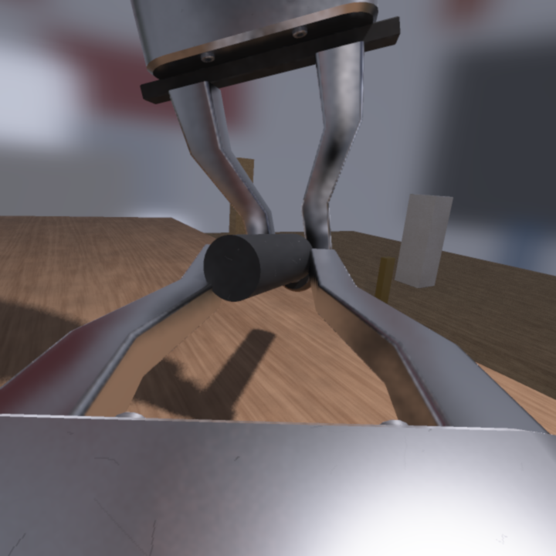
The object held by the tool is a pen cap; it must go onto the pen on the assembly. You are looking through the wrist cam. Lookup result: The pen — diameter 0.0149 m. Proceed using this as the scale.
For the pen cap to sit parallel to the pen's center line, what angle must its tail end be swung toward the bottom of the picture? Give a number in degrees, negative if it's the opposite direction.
0

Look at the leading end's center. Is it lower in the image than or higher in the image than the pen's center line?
higher

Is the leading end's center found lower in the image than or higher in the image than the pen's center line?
higher

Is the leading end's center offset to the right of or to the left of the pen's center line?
right

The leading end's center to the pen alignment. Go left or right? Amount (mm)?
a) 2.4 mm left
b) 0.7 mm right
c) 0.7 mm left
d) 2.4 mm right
c

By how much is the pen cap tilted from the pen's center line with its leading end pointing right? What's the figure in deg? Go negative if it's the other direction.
+15

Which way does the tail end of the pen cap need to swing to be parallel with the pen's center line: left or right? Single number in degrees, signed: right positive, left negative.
+15
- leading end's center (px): (292, 257)
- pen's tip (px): (291, 276)
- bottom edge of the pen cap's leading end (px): (292, 280)
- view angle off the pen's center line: 11 deg
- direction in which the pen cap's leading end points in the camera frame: [0.42, -0.13, 0.90]
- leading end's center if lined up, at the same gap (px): (290, 278)
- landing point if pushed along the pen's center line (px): (293, 256)
